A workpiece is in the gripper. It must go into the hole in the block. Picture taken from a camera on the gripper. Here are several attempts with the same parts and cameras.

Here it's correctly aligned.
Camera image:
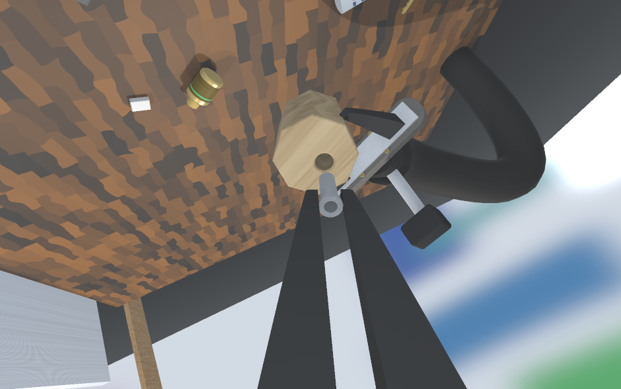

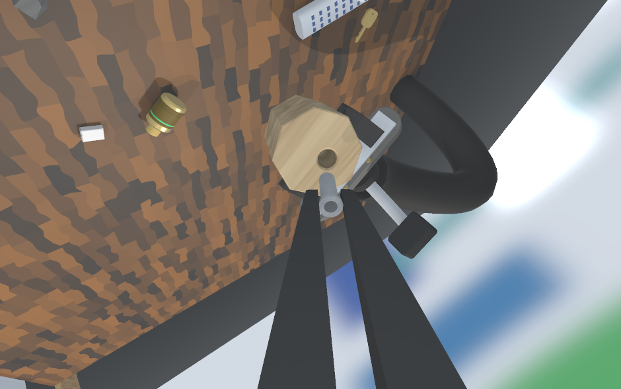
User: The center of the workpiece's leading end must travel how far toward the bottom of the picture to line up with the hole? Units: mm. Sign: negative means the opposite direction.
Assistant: -8.5
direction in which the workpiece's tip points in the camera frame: [-0.02, -0.49, 0.87]
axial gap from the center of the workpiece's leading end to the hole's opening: 11.4 mm

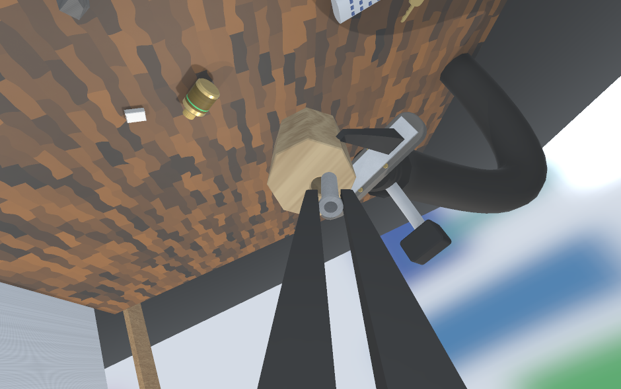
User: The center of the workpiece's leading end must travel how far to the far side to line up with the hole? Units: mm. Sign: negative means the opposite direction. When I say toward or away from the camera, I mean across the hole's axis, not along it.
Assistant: 9.6
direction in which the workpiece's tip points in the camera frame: [0.03, -0.50, 0.87]
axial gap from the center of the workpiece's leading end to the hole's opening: 10.7 mm

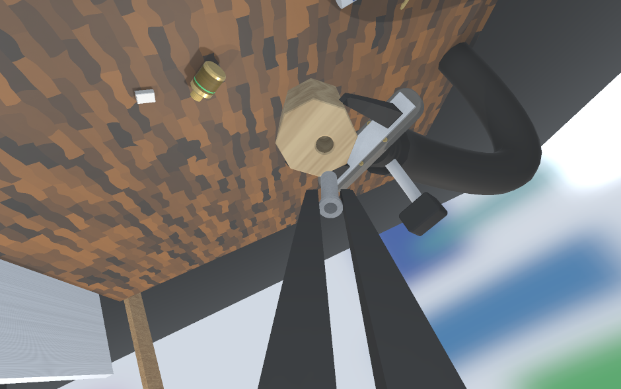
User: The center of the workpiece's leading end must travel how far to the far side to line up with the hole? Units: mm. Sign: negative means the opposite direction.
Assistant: -4.4
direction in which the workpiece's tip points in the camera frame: [0.02, -0.54, 0.84]
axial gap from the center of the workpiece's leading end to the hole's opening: 39.0 mm
